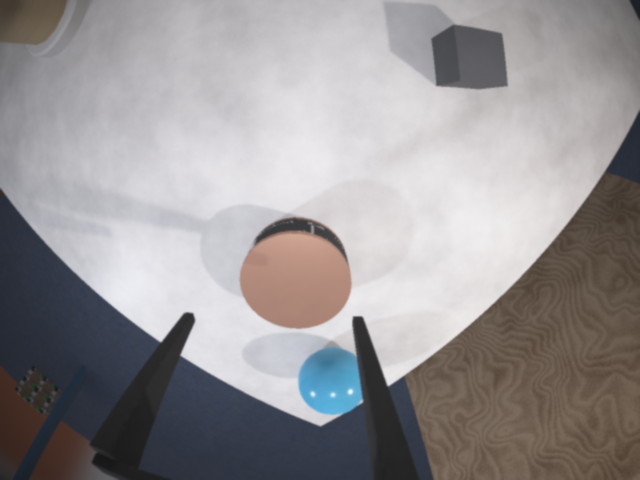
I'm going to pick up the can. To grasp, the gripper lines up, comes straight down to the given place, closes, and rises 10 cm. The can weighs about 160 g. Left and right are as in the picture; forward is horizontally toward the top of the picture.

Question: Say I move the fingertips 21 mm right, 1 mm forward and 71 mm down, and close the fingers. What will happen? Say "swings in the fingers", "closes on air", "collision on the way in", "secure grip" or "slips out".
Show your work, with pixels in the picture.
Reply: Open fingertips: [249, 262] and [368, 262]
Their height above the table: 13 mm
Way in: a finger hits the can at [240, 271].
Answer: collision on the way in

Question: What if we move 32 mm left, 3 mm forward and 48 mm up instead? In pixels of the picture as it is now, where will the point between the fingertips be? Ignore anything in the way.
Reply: [192, 373]

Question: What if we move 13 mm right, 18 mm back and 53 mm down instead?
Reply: [297, 294]

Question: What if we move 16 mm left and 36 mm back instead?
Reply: [251, 360]

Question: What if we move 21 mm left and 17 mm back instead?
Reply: [241, 340]

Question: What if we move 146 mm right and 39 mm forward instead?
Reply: [509, 257]

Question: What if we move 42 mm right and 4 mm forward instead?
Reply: [341, 314]

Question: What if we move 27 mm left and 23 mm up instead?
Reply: [215, 344]
